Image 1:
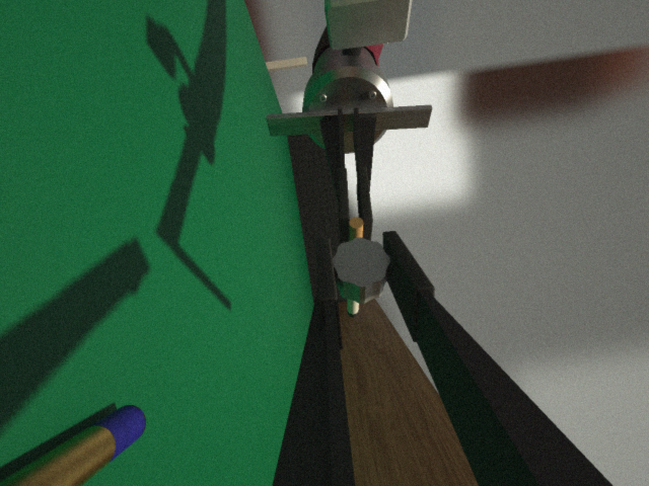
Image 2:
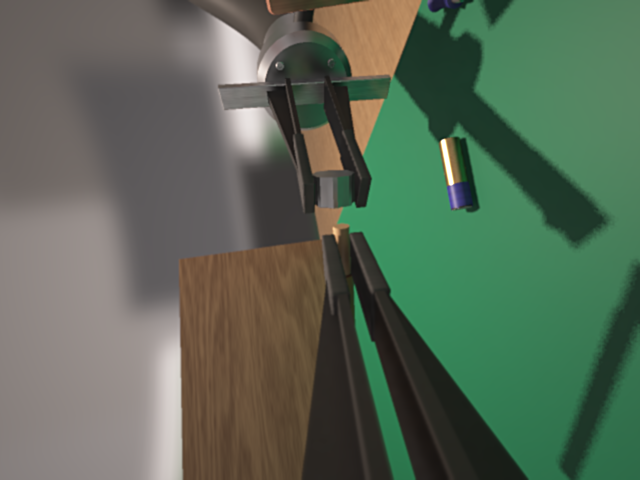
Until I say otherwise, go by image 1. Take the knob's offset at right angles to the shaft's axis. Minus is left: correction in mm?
-3 mm

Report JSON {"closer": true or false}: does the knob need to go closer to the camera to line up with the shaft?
{"closer": false}

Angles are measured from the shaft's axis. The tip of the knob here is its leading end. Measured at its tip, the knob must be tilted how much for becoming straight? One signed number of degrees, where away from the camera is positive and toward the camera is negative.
+2°
